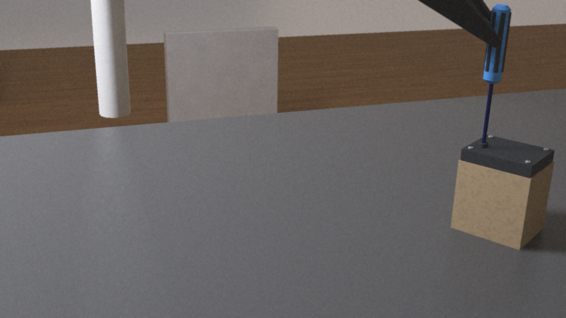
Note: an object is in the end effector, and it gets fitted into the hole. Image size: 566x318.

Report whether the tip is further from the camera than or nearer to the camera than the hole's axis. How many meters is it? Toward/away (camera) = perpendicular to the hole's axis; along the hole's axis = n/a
Hard to tell from this view: somewhere between 0.0080 m nearer and 0.0040 m further. I'd look again from closer, or from another side.

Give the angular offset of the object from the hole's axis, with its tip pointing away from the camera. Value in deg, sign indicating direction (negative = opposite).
-0.1

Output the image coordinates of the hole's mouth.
(483, 142)

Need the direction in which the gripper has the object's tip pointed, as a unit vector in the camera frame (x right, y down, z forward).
[-0.02, 0.94, 0.35]

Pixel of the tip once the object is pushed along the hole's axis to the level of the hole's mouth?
(483, 142)
